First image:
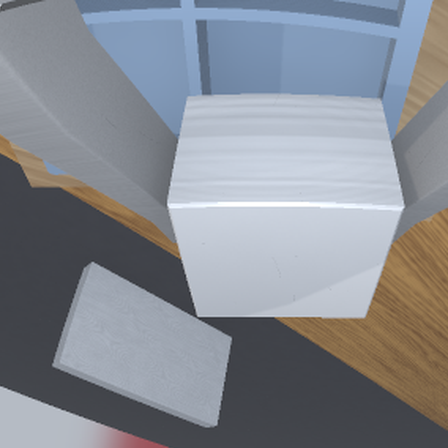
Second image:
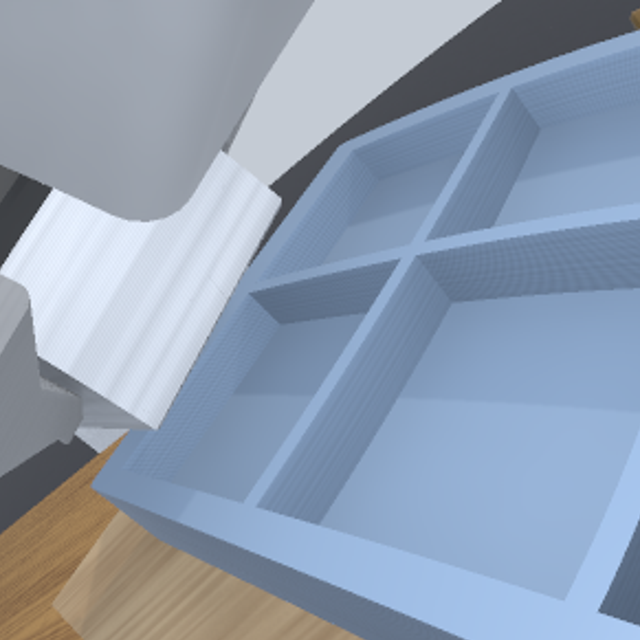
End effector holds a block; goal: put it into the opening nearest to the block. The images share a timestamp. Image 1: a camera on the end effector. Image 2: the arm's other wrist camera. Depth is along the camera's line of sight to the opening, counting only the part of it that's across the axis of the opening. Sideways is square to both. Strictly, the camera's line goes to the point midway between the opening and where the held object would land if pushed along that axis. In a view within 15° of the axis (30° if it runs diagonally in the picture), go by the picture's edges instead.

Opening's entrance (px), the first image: [290, 100]
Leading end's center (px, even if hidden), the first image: [282, 160]
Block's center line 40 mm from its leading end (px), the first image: [283, 252]
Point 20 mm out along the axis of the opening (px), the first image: [283, 135]
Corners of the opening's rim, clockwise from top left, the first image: [195, 19], [396, 38], [363, 173], [207, 156]
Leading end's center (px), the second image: [166, 325]
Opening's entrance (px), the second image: [247, 373]
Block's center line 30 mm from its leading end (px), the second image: [60, 253]
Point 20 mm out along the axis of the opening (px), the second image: [185, 315]
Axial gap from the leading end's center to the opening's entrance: 18 mm
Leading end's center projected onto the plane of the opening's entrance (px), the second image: [221, 374]
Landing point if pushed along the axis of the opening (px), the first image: [288, 127]
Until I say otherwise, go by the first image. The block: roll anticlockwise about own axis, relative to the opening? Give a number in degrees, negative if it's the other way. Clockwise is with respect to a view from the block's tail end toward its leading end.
1
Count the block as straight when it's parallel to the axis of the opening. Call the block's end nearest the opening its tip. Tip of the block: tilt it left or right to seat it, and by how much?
Right by 7°
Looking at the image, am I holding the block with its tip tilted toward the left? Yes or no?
Yes
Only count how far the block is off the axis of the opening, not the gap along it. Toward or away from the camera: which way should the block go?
Toward the camera
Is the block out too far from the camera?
Yes
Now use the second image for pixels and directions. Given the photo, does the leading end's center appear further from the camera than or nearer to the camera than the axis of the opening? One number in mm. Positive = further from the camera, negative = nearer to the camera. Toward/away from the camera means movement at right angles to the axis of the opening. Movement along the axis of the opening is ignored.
12
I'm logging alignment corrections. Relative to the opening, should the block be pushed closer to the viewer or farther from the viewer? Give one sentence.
It should be pushed closer to the viewer.
